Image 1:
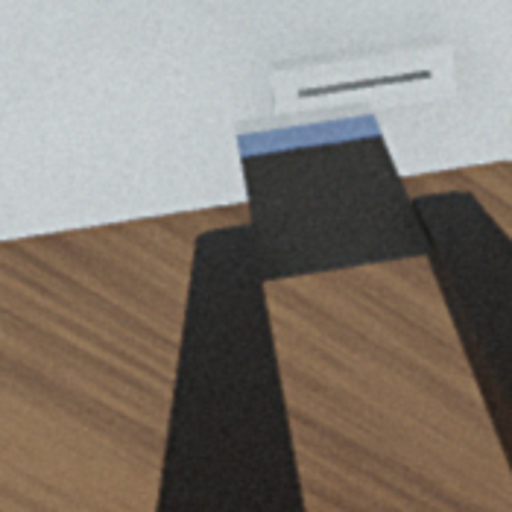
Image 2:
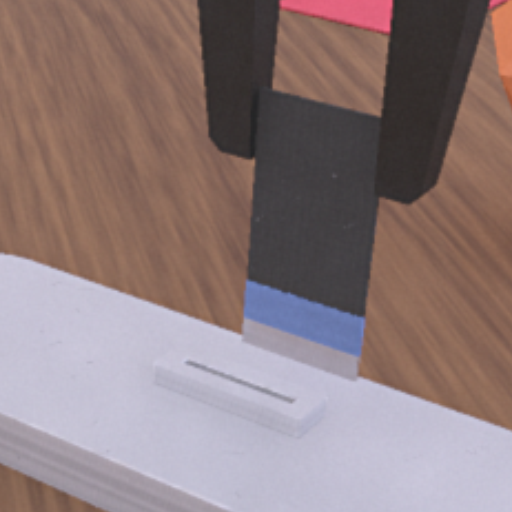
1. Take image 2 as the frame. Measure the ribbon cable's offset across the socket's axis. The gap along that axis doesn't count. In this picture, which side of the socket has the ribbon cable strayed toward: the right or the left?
It has strayed toward the right.
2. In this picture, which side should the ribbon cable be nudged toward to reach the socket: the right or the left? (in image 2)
It should be nudged toward the left.
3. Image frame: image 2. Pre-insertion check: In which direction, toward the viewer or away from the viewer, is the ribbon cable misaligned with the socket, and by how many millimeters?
Toward the viewer, 5 mm
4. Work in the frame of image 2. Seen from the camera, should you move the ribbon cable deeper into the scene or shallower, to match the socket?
Deeper
